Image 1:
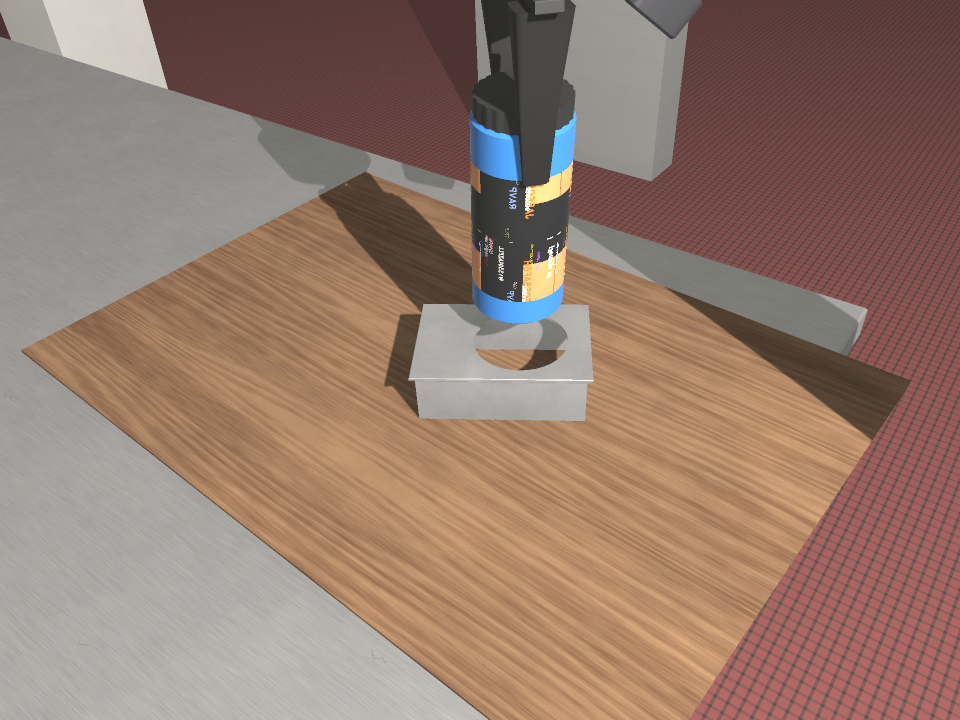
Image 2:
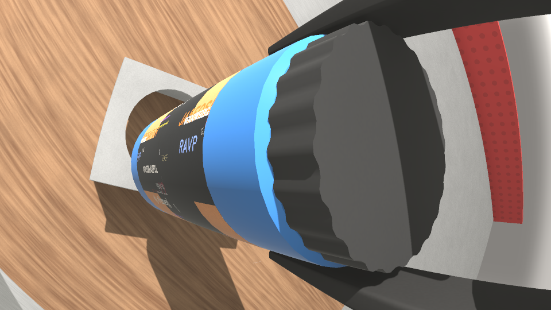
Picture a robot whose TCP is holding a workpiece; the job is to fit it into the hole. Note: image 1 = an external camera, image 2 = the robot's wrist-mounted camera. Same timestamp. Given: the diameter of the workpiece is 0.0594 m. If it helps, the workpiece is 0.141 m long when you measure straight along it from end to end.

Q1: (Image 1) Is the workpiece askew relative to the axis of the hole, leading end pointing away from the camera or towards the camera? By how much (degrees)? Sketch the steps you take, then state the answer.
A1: If it were straight, the workpiece would be seen about 55° from end-on
It's seen about 52° from end-on
Its rear end leans 55 - 52 = 3° towards the camera, so its leading end points away from the camera
So: Away, 3°
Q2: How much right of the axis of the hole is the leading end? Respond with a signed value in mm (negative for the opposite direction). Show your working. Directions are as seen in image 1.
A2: Leading end at (517, 297), hole at (520, 340)
Gap along the axis ≈ 21.4 mm
Pushed straight in, it lands at (517, 323)
Its miss has a component of 2.8 px left
Scale that way ≈ 1.5 px/mm
Offset = 2.8 / 1.5 = 1.9 mm
So: -1.9
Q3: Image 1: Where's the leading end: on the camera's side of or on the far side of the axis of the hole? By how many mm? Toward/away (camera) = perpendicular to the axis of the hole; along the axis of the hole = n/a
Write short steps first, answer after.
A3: Image 1: leading end at (517, 297), hole at (520, 340)
Image 2: leading end at (178, 164), hole at (170, 135)
Let g be the gap along the axis, d the offset away from image 1's camera, and s the offset to the right in image 1
s ≈ -1.9 mm
In image 1 it looks 28.3 mm out along the axis: 0.79 g + 0.61 d = 28.3
In image 2 it looks 17.9 mm across the axis (down is positive): 0.92 d - 0.39 s = 17.9
Solving: g = 21.4 mm, d = 18.7 mm
So: Far side, 18.7 mm
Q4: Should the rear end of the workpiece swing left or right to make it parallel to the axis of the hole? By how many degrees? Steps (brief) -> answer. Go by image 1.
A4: Leading end at (517, 297)
50 mm back along its center line: (519, 233)
If it were straight, that would be at (516, 231)
The difference has a component of 2.7 px right
At about 1.61 px/mm, that's 2.7 / 1.61 = 1.7 mm
Its rear end leans asin(1.7 / 50) = 2° that way, so its leading end points left
So: Left, 2°
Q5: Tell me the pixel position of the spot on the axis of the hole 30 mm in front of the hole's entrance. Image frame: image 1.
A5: (520, 302)
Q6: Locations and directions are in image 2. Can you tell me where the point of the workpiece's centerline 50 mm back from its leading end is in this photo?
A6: (214, 161)
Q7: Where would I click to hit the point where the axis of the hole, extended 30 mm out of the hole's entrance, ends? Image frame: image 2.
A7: (187, 132)
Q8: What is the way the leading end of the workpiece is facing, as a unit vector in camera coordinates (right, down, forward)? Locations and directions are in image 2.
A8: [-0.61, 0.06, 0.79]
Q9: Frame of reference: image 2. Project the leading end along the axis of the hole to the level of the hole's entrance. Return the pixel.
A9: (167, 163)
